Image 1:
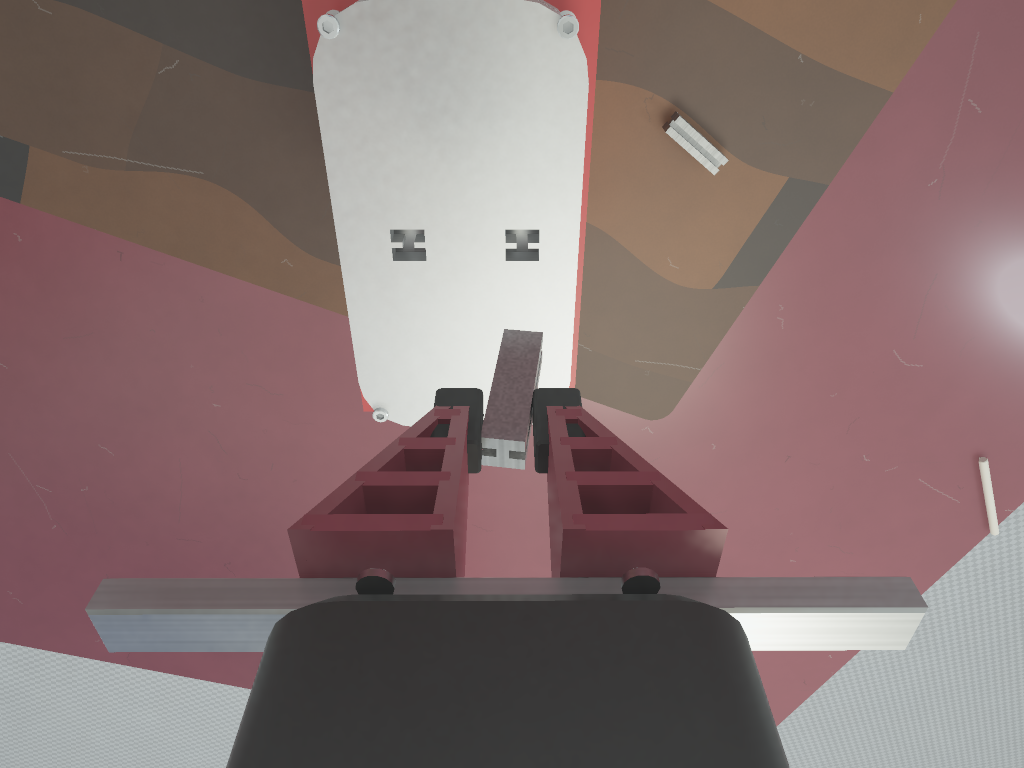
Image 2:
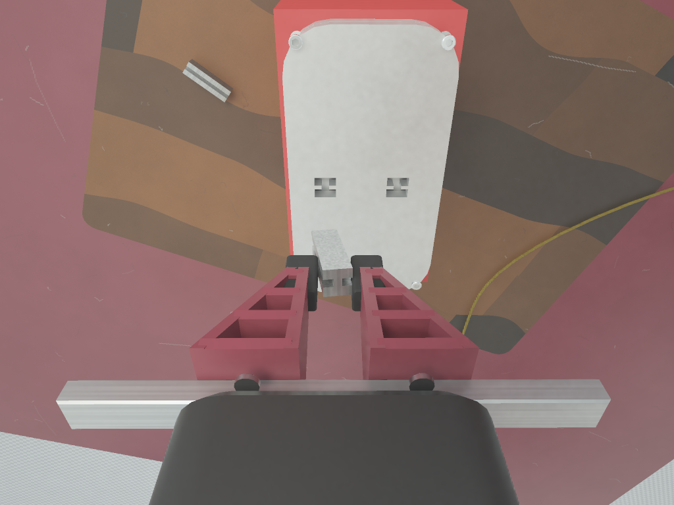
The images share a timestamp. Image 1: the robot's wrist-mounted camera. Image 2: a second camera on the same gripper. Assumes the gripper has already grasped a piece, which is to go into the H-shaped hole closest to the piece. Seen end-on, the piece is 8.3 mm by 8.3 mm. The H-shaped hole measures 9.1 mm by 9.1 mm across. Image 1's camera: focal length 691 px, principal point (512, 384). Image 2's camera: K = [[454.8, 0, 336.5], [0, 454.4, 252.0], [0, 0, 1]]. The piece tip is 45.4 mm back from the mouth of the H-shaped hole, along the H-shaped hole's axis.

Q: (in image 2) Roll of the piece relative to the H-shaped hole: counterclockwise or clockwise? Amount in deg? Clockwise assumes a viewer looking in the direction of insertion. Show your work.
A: Across its tip, its midline runs from (312, 242) to (336, 240)
Matched to the H-shaped hole, that would run from (312, 242) to (336, 240)
So it's rolled about 0°
=> 0°
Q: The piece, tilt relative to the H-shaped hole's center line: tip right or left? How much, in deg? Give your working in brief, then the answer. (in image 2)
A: Tip at (324, 241)
20 mm back along its center line: (332, 267)
If it were straight, that would be at (323, 278)
The difference has a component of 9.1 px right
At about 3.37 px/mm, that's 9.1 / 3.37 = 2.7 mm
Its back end leans asin(2.7 / 20) = 8° that way, so its tip points left
=> left, 8°
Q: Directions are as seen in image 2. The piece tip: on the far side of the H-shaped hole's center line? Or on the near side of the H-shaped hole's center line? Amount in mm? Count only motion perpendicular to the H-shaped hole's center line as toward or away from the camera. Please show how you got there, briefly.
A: Image 2: tip at (324, 241), H-shaped hole at (325, 187)
Image 1: tip at (523, 345), H-shaped hole at (522, 245)
Let g be the gap along the axis, d the offset away from image 2's camera, and s the offset to the right in image 2
s ≈ 0.4 mm
In image 2 it looks 17.8 mm out along the axis: 0.45 g + 0.89 d = 17.8
In image 1 it looks 21.0 mm out along the axis: 0.4 g - 0.91 d - 0.08 s = 21.0
Solving: g = 45.6 mm, d = -3.1 mm
=> near side, 3.1 mm
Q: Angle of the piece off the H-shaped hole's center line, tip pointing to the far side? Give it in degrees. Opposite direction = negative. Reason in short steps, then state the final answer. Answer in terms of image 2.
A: Tip at (324, 241)
20 mm back along its center line: (332, 267)
If it were straight, that would be at (323, 278)
The difference has a component of 10.5 px to the near side
At about 2.67 px/mm, that's 10.5 / 2.67 = 3.9 mm
Its back end leans asin(3.9 / 20) = 11° that way, so its tip points to the far side
=> 11
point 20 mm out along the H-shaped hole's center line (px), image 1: (523, 279)
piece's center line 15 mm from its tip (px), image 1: (513, 395)
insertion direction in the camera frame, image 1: [-0.01, -0.57, 0.82]
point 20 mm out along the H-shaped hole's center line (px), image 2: (324, 211)
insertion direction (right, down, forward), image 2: [-0.01, -0.57, 0.82]
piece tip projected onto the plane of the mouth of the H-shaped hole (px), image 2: (326, 181)
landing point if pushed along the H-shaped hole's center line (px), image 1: (520, 256)
